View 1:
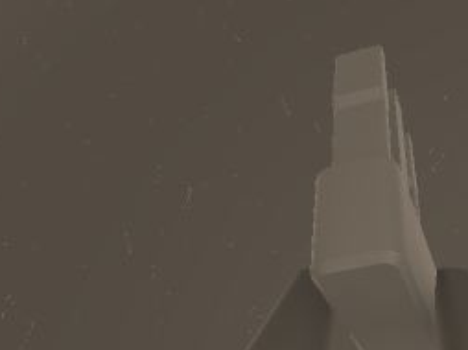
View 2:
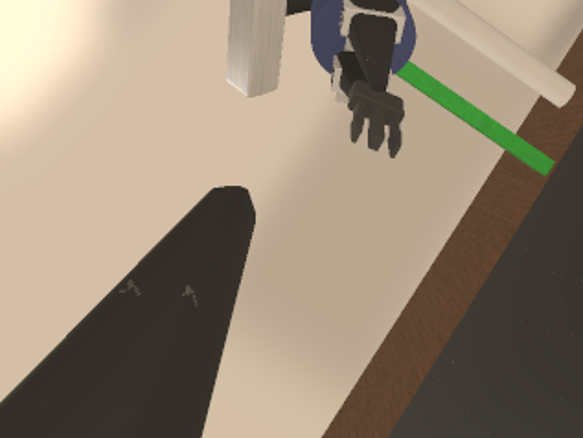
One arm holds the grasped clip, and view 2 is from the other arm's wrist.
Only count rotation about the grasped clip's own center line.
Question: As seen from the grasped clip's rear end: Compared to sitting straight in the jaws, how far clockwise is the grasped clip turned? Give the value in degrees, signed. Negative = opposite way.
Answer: -15
